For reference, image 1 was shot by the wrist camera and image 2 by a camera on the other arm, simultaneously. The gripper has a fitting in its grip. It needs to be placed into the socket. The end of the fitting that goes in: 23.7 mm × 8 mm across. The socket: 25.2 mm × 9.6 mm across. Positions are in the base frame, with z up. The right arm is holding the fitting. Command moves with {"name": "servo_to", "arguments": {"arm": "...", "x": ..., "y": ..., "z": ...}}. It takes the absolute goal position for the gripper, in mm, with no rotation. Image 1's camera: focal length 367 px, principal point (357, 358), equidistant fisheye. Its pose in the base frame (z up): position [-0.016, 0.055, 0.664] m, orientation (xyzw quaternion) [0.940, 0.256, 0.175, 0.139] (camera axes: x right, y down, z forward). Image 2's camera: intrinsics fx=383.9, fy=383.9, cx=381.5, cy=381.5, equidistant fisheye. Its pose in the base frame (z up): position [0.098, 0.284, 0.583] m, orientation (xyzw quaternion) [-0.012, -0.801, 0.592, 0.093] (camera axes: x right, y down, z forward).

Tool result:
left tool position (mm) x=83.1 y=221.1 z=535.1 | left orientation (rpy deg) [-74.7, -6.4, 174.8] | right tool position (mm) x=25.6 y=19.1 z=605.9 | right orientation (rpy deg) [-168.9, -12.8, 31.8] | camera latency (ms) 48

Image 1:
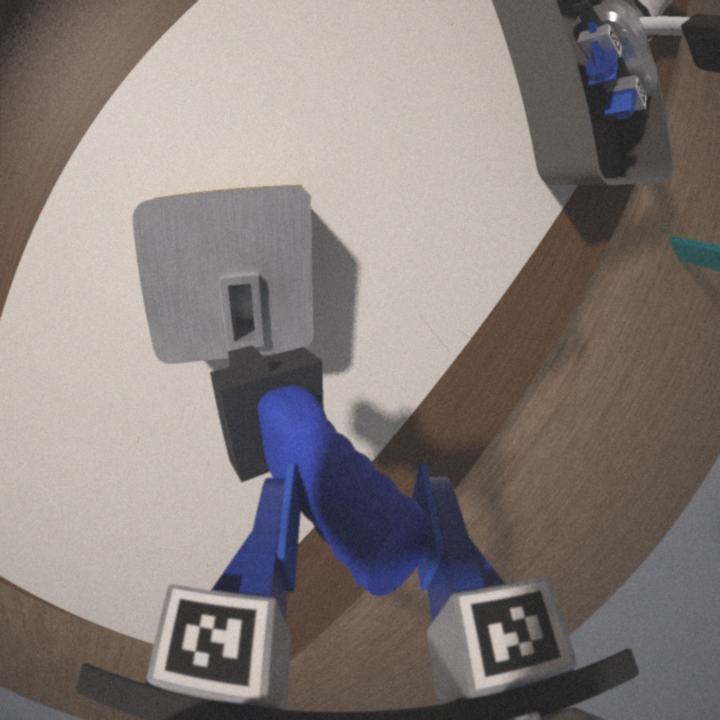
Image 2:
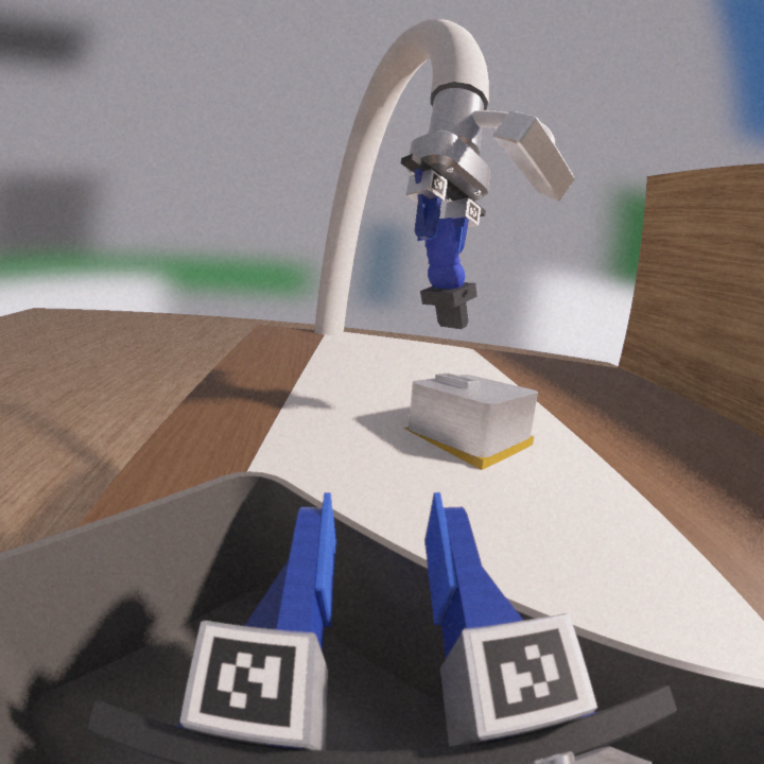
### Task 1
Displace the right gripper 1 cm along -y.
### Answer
{"name": "servo_to", "arguments": {"arm": "right", "x": 25.6, "y": 9.1, "z": 605.9}}
